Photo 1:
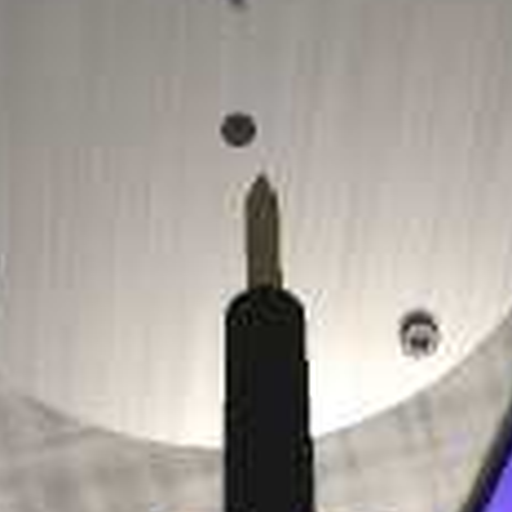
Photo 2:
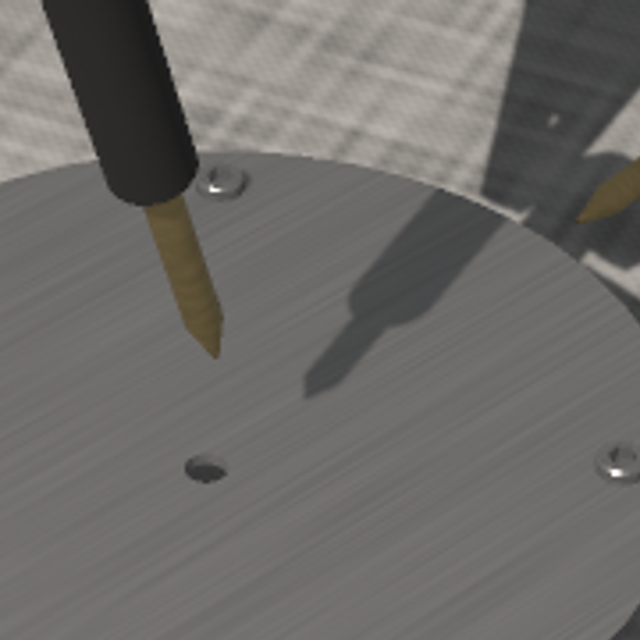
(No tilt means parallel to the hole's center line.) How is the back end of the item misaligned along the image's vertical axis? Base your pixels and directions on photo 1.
Tilted down

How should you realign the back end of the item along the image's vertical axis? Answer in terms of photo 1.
Tilt it up

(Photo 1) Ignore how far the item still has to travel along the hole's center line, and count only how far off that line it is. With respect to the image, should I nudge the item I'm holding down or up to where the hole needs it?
up

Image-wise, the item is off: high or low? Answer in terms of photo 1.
Low

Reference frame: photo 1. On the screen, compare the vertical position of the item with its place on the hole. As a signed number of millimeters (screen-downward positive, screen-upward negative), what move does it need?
-1.1 mm

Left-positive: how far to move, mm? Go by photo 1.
3.3 mm
